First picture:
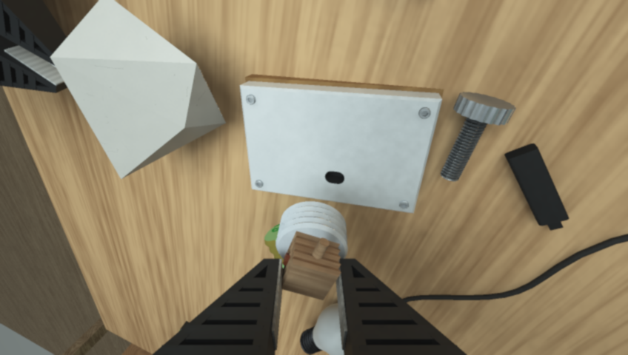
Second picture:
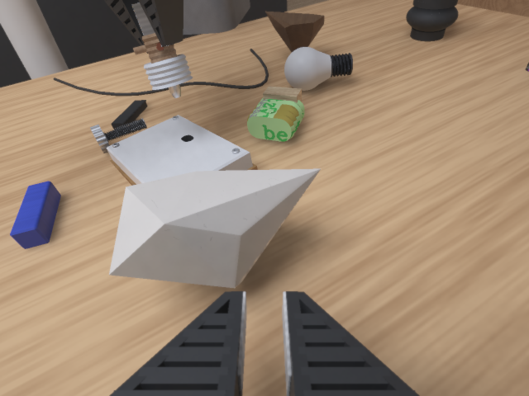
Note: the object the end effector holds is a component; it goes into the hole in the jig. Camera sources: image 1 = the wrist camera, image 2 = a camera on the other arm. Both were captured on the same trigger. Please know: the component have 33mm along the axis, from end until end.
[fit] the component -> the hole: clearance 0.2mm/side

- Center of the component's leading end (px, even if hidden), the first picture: (314, 212)
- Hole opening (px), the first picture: (334, 177)
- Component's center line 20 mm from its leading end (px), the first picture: (311, 250)
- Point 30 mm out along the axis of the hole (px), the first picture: (322, 215)
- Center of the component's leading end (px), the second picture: (177, 96)
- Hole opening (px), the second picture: (187, 138)
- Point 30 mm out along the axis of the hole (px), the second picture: (171, 92)
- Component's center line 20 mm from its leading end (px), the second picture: (164, 59)
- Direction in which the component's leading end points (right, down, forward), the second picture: [0.23, 0.84, 0.49]
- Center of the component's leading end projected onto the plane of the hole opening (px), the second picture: (191, 139)
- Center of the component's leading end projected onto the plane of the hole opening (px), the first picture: (327, 178)
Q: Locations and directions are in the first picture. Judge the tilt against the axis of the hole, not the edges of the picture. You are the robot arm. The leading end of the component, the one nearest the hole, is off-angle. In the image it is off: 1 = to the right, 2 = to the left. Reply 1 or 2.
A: 2
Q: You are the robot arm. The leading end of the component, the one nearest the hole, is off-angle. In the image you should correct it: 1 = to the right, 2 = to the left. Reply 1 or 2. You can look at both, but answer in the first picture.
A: 1
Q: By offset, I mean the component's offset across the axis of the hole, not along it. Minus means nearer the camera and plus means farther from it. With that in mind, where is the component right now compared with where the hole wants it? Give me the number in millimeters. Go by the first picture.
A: +2.1 mm
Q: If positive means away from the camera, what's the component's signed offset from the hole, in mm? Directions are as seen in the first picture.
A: +2.1 mm
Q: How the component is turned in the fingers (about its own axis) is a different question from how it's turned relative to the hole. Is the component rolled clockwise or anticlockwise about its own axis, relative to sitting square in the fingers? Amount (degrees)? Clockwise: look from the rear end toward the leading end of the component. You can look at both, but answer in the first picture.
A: 19.2° clockwise
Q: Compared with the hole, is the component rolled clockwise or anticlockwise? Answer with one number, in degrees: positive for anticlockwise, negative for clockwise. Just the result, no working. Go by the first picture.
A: -19.1
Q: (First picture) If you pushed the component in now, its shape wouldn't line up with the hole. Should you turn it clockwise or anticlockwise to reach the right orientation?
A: Turn it anticlockwise.
